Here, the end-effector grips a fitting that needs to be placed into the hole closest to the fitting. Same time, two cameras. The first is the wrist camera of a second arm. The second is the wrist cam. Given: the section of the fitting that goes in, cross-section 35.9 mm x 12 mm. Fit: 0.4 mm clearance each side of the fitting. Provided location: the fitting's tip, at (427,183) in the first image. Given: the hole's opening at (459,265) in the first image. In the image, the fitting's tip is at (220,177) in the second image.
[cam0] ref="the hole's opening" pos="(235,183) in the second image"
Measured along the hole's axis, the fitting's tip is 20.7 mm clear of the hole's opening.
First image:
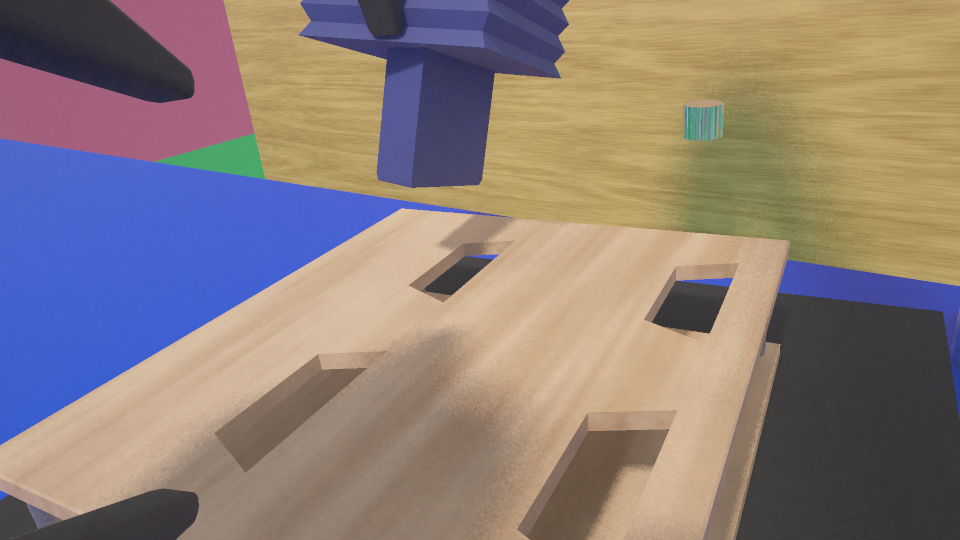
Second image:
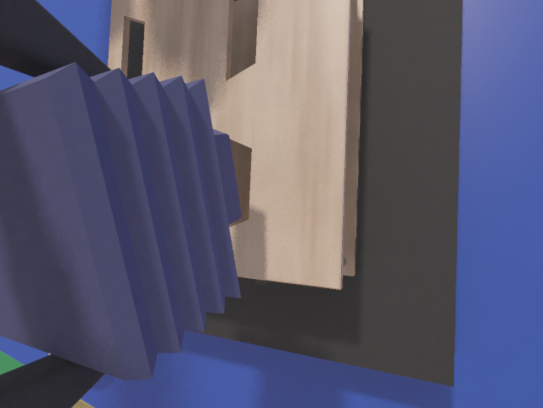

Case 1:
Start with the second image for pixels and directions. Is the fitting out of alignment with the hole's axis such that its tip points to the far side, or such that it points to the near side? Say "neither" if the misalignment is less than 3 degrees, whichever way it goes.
neither
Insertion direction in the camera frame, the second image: [0.38, 0.05, 0.92]
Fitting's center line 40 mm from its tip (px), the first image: (445,5)
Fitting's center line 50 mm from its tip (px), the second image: (59,226)
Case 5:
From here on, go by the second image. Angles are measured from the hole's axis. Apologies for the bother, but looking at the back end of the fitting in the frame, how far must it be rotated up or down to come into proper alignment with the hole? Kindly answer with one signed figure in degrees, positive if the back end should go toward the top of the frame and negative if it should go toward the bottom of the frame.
+18°
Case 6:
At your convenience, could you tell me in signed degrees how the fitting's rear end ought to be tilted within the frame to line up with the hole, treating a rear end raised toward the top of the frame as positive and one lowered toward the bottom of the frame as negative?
+18°
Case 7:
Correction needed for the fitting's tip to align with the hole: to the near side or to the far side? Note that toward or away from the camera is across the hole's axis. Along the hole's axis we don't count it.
Far side
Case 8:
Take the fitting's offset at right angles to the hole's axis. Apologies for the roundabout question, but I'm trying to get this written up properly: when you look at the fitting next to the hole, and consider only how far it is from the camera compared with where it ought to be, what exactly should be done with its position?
Move it farther from the camera
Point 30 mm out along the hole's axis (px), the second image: (185,173)
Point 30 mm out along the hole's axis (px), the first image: (445,145)
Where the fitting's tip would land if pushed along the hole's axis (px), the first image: (438,262)
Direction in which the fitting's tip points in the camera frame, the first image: [-0.12, 0.97, 0.19]
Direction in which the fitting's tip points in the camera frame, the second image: [0.46, -0.25, 0.85]
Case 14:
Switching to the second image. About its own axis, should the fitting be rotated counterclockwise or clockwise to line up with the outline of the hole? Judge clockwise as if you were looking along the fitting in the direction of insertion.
Clockwise
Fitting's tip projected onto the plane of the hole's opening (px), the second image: (250,184)
